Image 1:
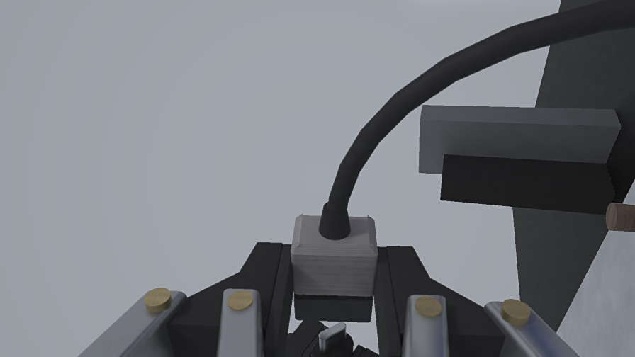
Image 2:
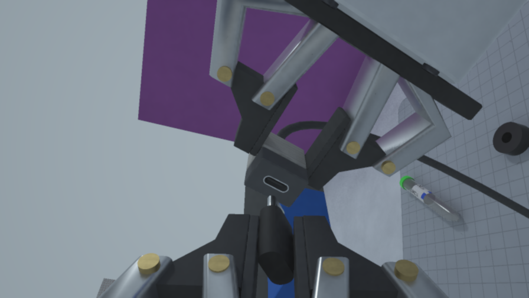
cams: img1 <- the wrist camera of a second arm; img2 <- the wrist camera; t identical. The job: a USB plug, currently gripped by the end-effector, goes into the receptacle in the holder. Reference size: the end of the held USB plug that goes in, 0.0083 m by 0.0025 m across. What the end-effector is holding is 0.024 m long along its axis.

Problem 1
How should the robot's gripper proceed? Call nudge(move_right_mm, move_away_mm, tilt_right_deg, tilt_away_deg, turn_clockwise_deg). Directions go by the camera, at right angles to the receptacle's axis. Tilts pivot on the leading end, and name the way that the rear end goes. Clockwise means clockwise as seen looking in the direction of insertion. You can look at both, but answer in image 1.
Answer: nudge(0.0, 0.2, 0, 0, -34)

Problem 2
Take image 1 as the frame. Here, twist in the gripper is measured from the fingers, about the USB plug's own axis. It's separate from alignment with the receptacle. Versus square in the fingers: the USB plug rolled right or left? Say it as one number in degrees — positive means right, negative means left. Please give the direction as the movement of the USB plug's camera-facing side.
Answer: -26
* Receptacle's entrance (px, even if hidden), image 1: (333, 301)
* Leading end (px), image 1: (332, 330)
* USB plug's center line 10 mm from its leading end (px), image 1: (332, 352)
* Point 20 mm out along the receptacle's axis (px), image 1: (332, 348)
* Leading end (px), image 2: (276, 205)
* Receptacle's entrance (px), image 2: (276, 184)
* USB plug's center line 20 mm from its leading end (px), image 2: (276, 255)
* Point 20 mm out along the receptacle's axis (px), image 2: (275, 224)
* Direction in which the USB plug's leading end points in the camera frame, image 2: [0.03, -0.48, 0.88]
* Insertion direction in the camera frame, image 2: [0.04, -0.47, 0.88]
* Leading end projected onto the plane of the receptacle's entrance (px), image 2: (276, 183)
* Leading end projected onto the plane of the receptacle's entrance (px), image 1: (333, 301)
